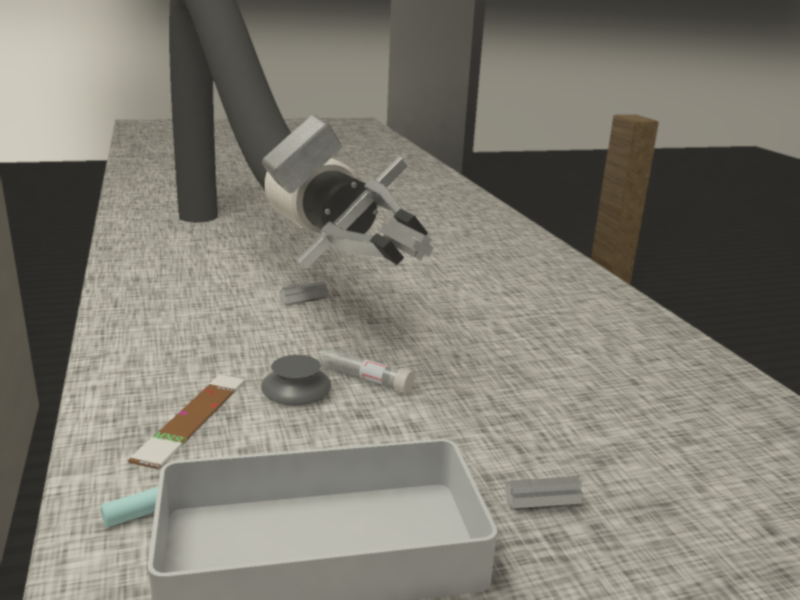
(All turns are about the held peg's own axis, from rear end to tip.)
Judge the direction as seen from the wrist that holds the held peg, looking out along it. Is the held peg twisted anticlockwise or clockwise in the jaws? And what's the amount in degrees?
Clockwise, 22 deg
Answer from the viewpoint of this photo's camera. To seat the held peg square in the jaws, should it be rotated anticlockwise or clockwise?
Clockwise
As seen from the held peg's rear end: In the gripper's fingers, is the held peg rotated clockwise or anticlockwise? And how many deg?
Clockwise, 22 deg
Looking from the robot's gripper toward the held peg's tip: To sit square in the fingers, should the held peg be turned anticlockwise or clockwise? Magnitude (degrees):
Anticlockwise, 22 deg
